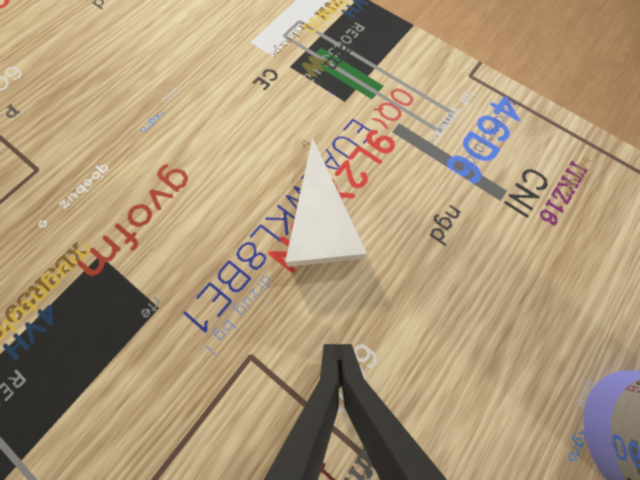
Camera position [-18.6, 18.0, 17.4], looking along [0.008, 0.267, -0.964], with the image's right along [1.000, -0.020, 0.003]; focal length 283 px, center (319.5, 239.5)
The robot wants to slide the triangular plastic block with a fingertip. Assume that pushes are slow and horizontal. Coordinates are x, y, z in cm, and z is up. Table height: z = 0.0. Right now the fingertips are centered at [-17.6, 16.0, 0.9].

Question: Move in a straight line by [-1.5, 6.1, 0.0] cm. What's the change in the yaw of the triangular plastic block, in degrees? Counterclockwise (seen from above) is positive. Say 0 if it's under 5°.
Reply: -10

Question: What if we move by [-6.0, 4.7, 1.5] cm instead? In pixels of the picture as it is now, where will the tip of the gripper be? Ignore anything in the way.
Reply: [222, 269]

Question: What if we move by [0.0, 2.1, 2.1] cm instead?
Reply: [338, 316]

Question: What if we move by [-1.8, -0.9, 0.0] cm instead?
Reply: [304, 376]

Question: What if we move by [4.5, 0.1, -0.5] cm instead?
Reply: [417, 351]

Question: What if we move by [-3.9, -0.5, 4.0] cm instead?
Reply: [246, 386]
